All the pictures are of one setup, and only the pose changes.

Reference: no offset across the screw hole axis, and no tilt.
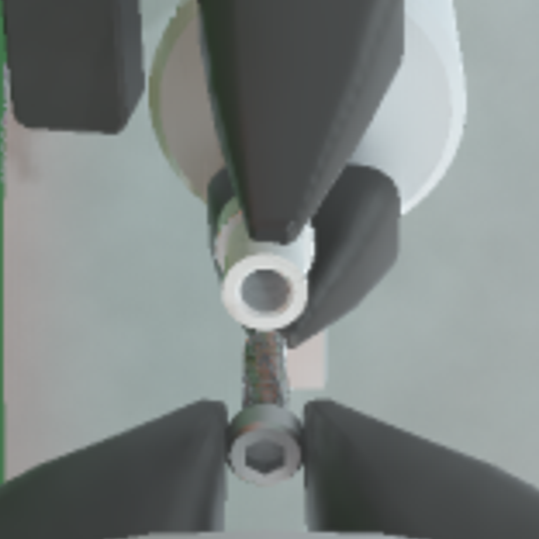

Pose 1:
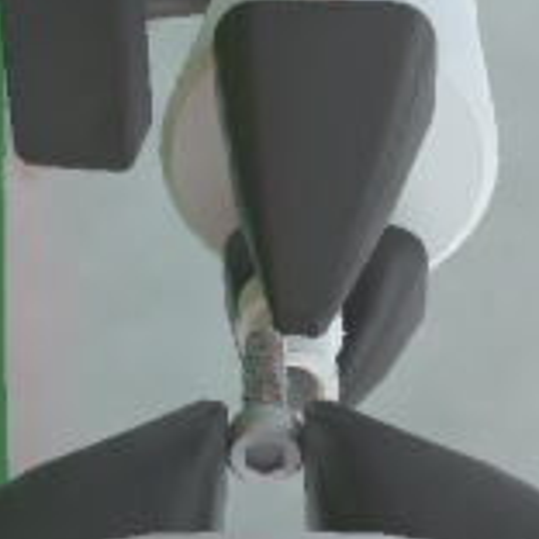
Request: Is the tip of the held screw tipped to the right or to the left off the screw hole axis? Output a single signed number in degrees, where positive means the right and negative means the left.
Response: 0.0
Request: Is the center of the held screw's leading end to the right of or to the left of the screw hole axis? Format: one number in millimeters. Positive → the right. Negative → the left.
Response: -3.1
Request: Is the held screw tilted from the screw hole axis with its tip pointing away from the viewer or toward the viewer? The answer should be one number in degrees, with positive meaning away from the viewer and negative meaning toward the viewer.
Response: 0.0
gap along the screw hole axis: 2.2 mm

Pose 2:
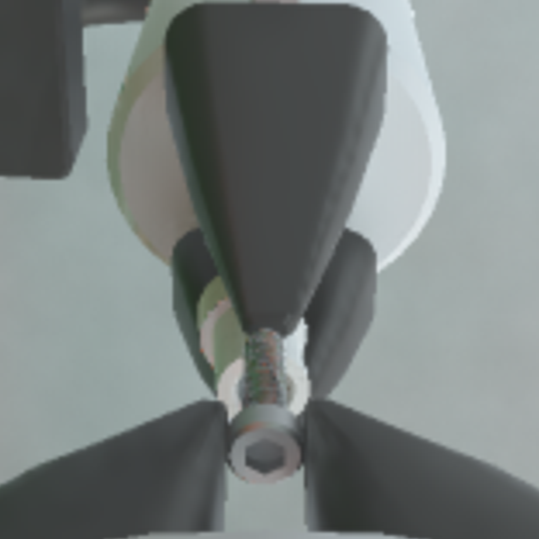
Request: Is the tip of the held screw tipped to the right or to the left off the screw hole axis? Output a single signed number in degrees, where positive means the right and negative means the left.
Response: 4.9
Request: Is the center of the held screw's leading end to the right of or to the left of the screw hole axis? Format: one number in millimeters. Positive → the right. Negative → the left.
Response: 1.2
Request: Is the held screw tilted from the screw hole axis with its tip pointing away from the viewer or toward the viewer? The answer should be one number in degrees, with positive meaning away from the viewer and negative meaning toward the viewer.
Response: 1.1
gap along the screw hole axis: 2.0 mm

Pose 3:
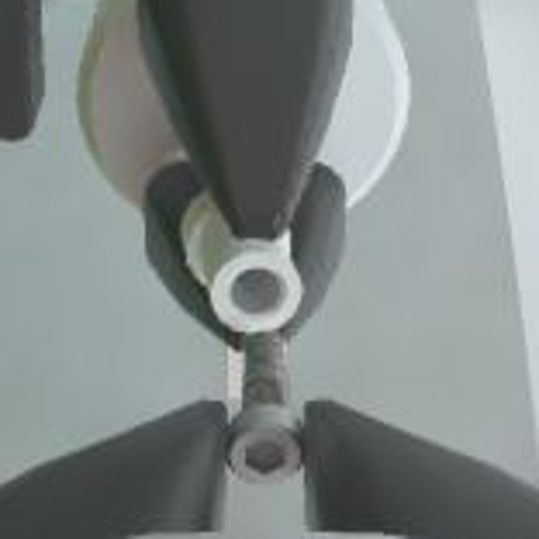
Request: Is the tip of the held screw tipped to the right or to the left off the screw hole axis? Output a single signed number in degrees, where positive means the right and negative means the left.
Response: 8.9
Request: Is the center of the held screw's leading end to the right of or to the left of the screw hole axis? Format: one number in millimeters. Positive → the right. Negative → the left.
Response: -1.5
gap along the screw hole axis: 7.3 mm
